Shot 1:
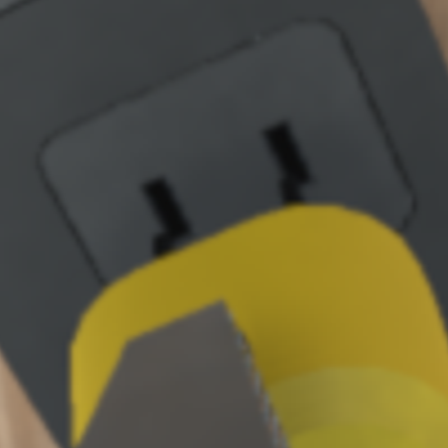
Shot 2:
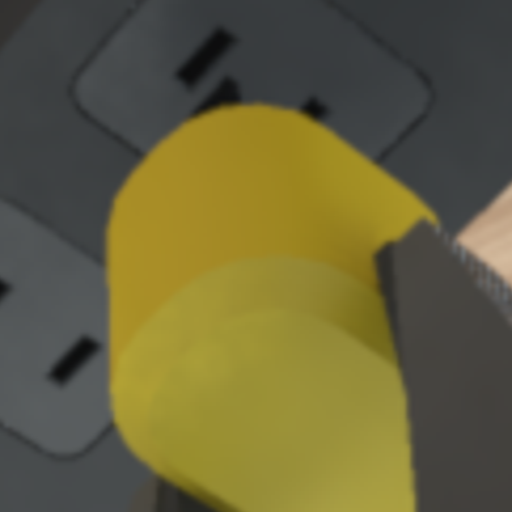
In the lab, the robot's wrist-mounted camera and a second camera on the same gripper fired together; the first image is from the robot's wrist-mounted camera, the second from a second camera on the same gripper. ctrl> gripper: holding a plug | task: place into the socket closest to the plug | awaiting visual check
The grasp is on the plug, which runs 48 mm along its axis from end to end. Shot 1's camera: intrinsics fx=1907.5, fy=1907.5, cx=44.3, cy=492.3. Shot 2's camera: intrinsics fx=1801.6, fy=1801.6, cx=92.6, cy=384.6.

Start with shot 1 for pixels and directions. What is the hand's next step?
It's lined up and straight, so push it straight in.
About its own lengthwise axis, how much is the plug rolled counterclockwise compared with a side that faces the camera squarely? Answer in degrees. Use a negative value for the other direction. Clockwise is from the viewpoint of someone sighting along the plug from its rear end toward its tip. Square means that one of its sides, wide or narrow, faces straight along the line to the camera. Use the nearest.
+15
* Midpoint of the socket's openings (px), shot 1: (228, 185)
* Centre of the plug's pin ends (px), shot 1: (235, 231)
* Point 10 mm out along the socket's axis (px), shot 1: (236, 234)
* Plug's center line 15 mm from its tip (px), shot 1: (248, 313)
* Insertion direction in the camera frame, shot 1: [0.00, -0.59, 0.81]
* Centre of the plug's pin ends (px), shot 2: (260, 136)
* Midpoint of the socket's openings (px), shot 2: (251, 95)
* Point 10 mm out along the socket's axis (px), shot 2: (259, 142)
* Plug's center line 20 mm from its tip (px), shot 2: (277, 243)
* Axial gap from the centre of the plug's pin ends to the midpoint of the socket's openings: 8.9 mm
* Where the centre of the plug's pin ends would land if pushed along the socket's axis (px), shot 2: (253, 94)
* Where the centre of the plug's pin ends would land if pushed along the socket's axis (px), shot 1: (227, 186)
